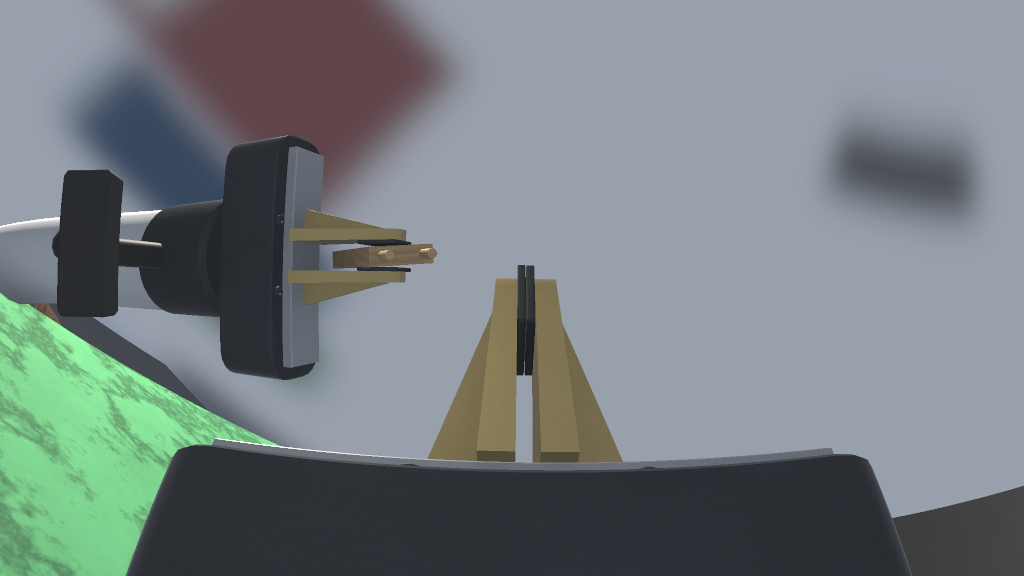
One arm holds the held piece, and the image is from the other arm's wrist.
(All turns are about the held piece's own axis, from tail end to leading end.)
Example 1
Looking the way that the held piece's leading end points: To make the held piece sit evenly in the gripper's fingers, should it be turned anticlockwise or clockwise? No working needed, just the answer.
anticlockwise
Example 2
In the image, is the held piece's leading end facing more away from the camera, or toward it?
toward
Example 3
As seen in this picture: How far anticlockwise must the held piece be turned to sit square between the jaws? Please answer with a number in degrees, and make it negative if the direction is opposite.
-5.0
